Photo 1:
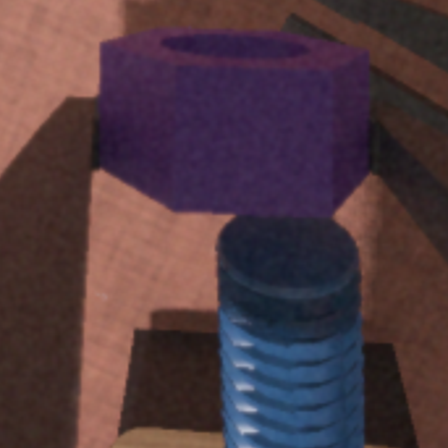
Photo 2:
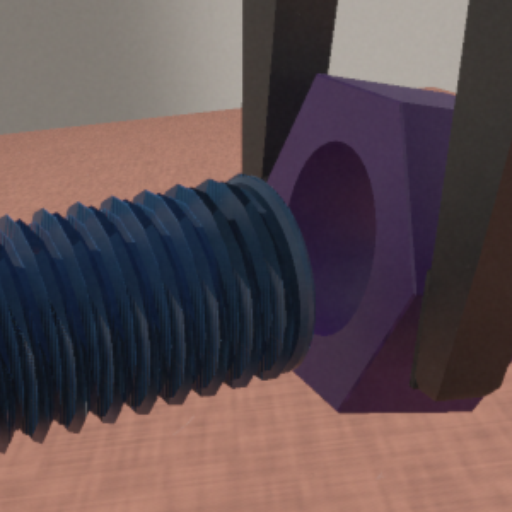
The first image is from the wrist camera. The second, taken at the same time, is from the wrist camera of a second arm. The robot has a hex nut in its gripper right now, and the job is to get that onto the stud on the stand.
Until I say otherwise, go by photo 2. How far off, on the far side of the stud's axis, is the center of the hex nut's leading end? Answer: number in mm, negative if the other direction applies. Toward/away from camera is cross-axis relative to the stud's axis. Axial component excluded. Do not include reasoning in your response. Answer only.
7.9
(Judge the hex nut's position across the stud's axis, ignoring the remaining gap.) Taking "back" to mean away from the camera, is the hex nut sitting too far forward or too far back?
too far back
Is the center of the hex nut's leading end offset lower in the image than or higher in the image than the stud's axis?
higher
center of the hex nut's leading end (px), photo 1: [232, 172]
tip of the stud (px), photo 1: [286, 243]
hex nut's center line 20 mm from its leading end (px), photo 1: [234, 48]
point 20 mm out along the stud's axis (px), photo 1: [282, 129]
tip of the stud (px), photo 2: [268, 274]
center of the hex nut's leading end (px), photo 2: [326, 239]
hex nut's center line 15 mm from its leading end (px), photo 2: [425, 246]
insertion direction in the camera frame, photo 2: [-0.87, 0.23, -0.45]
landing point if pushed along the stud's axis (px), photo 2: [236, 258]
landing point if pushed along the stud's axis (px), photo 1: [235, 243]
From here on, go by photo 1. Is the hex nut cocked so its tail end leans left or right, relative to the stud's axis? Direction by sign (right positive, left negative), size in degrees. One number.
3
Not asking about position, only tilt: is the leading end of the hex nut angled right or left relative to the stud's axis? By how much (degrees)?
left, 3°
